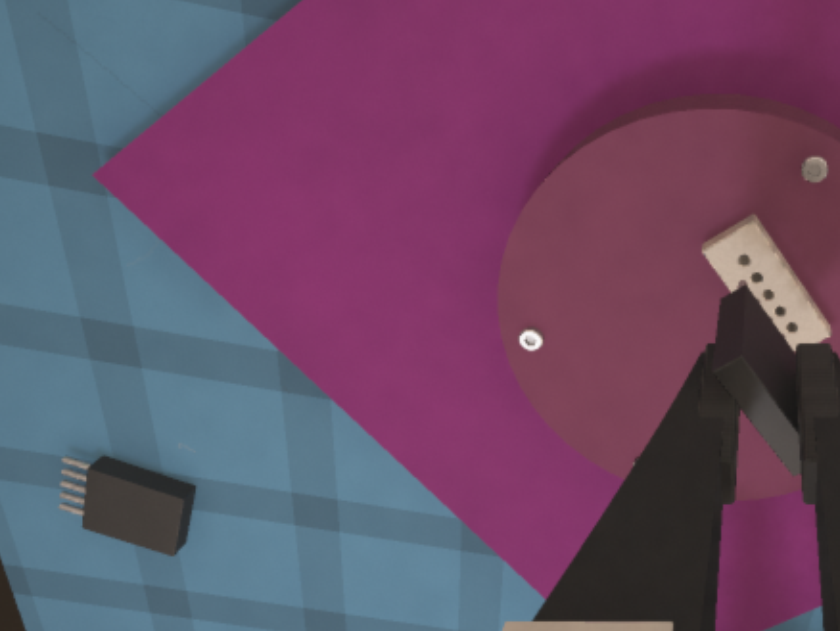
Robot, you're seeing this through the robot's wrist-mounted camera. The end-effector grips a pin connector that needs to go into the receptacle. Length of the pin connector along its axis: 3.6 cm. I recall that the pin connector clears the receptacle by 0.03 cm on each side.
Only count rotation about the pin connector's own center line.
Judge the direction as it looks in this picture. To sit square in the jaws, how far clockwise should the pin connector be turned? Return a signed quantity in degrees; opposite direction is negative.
32
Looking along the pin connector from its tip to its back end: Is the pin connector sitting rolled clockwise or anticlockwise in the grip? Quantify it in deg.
32 degrees clockwise
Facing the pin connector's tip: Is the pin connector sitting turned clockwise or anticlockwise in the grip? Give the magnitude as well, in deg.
32 degrees clockwise
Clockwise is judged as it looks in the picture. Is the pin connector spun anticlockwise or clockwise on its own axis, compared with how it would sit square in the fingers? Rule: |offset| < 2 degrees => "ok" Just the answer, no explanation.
Anticlockwise
